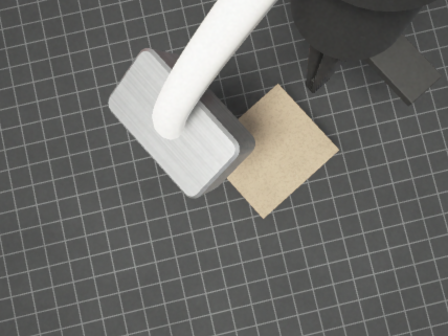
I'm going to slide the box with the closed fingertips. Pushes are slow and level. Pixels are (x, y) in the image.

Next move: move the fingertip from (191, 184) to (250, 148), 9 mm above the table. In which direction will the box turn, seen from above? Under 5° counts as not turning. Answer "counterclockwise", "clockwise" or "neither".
clockwise
